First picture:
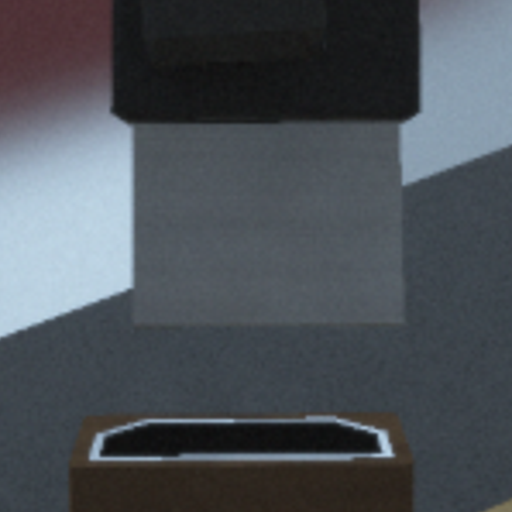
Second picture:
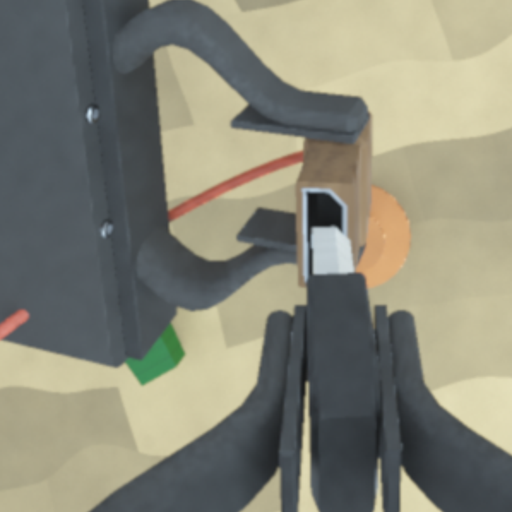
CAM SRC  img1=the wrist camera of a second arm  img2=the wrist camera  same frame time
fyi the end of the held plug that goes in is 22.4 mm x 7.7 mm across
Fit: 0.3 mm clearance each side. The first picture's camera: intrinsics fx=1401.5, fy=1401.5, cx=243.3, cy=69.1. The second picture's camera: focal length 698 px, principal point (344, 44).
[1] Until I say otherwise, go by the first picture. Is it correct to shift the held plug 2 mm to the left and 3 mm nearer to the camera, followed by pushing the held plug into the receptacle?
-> No. Swing the held plug's rear end 10 degrees nearer to the camera, pivoting on its leading end. Then make that move, and guide it straight in.
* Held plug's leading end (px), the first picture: (266, 323)
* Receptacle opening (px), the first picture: (241, 438)
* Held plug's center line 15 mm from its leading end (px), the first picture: (265, 146)
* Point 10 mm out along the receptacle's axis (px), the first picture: (240, 321)
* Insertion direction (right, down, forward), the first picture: [0.01, 1.00, 0.08]
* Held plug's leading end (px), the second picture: (331, 272)
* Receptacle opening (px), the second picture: (325, 237)
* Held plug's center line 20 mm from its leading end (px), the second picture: (336, 340)
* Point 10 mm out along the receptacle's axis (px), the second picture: (319, 265)
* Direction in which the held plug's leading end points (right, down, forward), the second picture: [-0.07, -0.32, 0.95]
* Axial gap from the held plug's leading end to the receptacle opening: 9 mm
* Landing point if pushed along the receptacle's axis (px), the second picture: (336, 247)
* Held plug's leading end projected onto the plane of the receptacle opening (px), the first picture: (267, 428)
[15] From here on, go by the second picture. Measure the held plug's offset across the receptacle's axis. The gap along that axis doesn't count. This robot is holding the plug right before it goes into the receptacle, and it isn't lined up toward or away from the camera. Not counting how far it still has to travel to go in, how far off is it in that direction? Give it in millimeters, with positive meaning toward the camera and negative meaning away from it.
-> -2 mm
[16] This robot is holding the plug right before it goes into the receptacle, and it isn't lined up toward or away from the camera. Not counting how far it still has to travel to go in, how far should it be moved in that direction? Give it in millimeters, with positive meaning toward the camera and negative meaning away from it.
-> +2 mm
